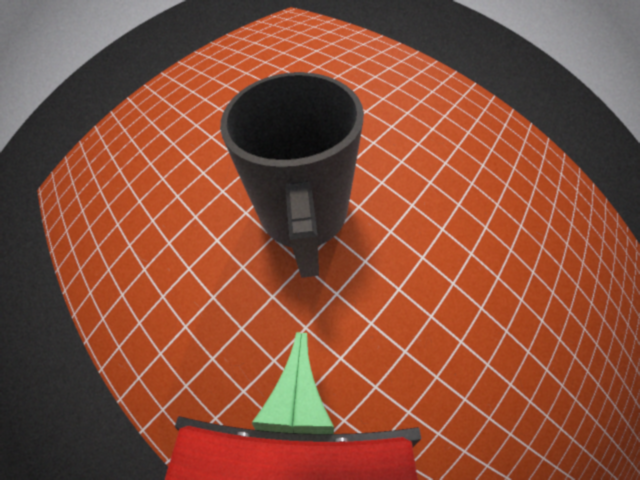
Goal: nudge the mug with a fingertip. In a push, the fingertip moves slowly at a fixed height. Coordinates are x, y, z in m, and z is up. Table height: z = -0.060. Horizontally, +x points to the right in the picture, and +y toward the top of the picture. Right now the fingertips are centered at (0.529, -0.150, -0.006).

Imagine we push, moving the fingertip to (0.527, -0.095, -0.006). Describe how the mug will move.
It slides along with almost no turn.
